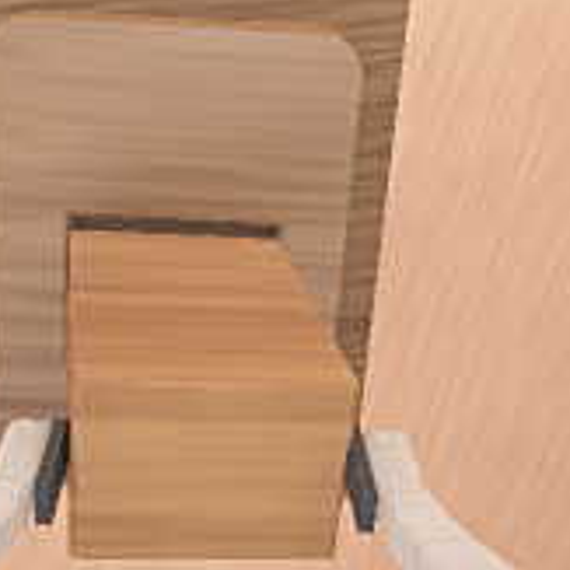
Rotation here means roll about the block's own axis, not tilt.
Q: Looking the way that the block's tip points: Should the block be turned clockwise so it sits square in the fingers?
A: No

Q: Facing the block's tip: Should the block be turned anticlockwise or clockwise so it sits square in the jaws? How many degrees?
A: Clockwise, 3 degrees

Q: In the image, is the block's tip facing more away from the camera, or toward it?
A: Away

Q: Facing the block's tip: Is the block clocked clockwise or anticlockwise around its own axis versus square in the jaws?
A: Anticlockwise
